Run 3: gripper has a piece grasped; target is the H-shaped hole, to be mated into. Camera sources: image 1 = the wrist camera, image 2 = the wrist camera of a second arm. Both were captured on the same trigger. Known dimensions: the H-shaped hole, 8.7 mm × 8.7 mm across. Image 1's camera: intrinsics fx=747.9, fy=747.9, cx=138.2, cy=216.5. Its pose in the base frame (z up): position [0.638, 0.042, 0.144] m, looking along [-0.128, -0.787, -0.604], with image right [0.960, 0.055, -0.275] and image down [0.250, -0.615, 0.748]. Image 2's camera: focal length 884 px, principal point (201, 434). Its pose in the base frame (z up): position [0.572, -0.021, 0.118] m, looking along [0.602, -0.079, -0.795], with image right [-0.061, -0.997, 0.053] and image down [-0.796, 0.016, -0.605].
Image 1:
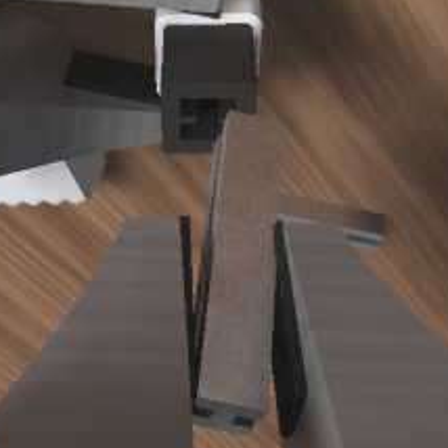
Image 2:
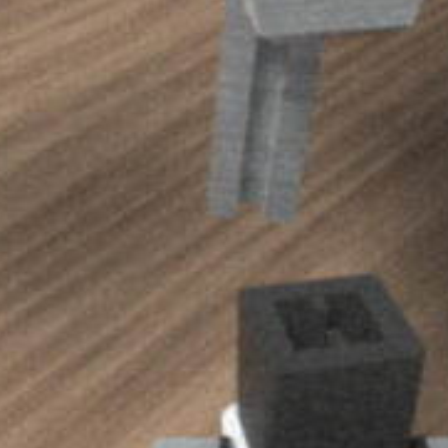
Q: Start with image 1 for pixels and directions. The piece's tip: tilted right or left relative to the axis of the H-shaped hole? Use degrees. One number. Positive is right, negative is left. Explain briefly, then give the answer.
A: Tip at (247, 134)
30 mm back along its center line: (231, 323)
If it were straight, that would be at (259, 313)
The difference has a component of 28.1 px left
At about 8.81 px/mm, that's 28.1 / 8.81 = 3.2 mm
Its tail end leans asin(3.2 / 30) = 6° that way, so its tip points right
Final answer: 6
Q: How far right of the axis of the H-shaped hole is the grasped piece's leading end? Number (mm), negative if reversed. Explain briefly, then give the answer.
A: Tip at (247, 134), H-shaped hole at (208, 120)
Gap along the axis ≈ 10.4 mm
Pushed straight in, it lands at (244, 87)
Its miss has a component of 38.0 px right
Scale that way ≈ 6.62 px/mm
Offset = 38.0 / 6.62 = 5.7 mm
Final answer: 5.7
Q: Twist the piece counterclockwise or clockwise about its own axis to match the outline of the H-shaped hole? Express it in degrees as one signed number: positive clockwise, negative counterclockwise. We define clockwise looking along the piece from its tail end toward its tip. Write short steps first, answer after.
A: Across its tip, its midline runs from (221, 128) to (274, 141)
Matched to the H-shaped hole, that would run from (220, 132) to (275, 136)
So it's rolled about 14° clockwise
Final answer: -14
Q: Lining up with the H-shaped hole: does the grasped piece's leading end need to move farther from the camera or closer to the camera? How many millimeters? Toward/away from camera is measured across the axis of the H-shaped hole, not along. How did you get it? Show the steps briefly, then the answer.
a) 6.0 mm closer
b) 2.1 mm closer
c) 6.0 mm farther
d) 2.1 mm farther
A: Image 1: tip at (247, 134), H-shaped hole at (208, 120)
Image 2: tip at (250, 197), H-shaped hole at (327, 319)
Let g be the gap along the axis, d the offset away from image 1's camera, and s the offset to the right in image 1
s ≈ 5.7 mm
In image 1 it looks 2.2 mm out along the axis: 0.66 g + 0.75 d - 0.03 s = 2.2
In image 2 it looks -7.7 mm across the axis (right is positive): 0.92 d - 0.39 s = -7.7
Solving: g = 10.4 mm, d = -6.0 mm
Final answer: c
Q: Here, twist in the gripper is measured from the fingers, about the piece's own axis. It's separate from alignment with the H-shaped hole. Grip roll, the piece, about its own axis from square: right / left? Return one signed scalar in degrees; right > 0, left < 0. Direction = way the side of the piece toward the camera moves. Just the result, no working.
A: 9
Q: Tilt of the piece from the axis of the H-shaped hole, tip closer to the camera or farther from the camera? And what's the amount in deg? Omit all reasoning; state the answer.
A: Closer, 4°
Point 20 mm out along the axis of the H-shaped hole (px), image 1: (209, 215)
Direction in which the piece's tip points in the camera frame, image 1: [0.15, -0.79, 0.59]
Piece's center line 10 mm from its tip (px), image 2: (264, 87)
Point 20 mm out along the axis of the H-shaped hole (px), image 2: (345, 103)
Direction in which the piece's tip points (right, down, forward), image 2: [-0.08, 0.70, 0.71]
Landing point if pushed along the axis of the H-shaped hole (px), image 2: (248, 297)
